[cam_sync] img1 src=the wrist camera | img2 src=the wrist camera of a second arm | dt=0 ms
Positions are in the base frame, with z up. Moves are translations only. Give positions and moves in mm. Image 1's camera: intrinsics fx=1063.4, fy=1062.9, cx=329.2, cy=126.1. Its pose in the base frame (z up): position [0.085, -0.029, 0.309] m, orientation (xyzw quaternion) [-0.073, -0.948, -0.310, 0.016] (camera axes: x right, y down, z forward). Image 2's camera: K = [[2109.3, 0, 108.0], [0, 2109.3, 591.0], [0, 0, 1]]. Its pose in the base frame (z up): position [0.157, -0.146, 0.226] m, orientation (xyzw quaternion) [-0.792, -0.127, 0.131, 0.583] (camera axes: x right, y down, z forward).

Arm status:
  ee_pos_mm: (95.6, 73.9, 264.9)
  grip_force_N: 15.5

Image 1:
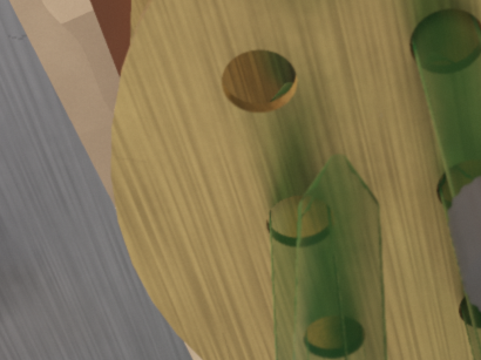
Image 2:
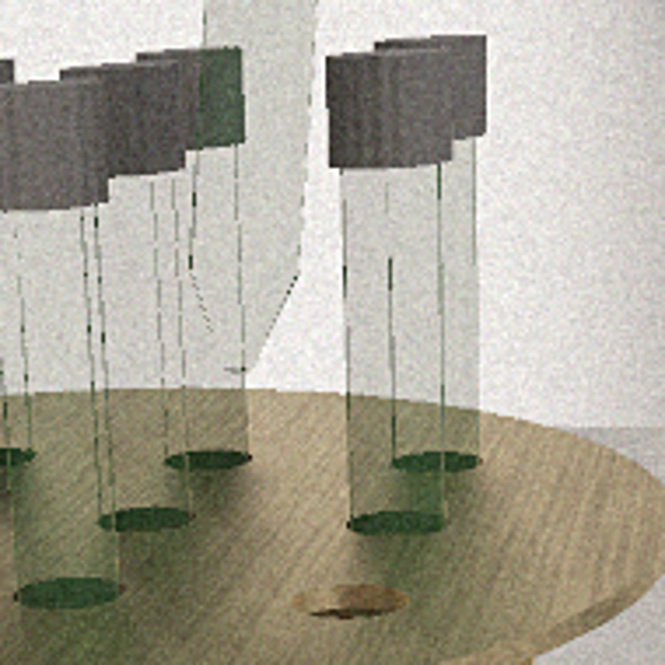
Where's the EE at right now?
(95.6, 73.9, 264.9)
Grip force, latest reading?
15.5 N
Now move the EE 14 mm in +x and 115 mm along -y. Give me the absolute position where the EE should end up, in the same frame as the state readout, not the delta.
(109.6, -41.1, 264.9)
